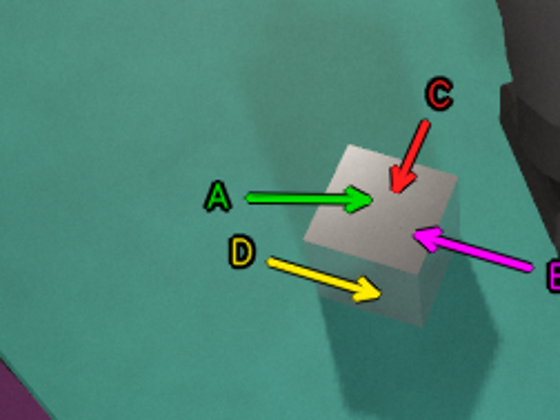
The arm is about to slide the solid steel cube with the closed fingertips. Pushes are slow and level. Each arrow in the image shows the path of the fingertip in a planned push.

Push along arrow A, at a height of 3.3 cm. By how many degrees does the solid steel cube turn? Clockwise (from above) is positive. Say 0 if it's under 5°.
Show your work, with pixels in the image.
The push goes from [249, 197] to [366, 200].
In the image, it goes mostly right.
The center of mass is at [386, 237]. Projected to the push's height, it's at [385, 232].
The push's line passes above the center of mass.
Pushing right, above the center of mass, turns it clockwise.
Answer: 24
